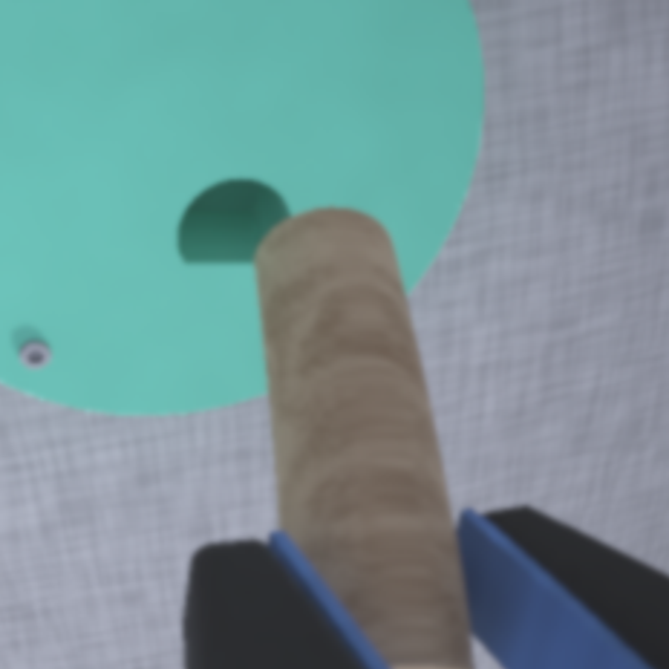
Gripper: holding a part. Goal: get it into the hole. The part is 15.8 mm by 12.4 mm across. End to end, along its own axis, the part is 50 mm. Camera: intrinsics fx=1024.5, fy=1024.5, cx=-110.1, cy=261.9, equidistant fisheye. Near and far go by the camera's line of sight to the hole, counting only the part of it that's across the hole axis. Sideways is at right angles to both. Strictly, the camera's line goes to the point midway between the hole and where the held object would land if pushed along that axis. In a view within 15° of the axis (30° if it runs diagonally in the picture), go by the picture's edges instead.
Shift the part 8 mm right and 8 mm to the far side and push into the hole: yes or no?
No. That move goes the wrong way. Swing the part's back end 13.7 degrees right and 10.1 degrees to the near side, pivoting on its tip. Move the part 8 mm left and 8 mm to the far side. Then guide it straight in.

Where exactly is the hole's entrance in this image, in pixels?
[235, 233]

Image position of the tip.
[324, 258]

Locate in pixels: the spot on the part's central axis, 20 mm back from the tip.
[349, 404]

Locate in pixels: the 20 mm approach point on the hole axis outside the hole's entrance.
[271, 310]

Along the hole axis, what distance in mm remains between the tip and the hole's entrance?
27 mm

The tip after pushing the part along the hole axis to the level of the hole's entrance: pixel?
[263, 159]
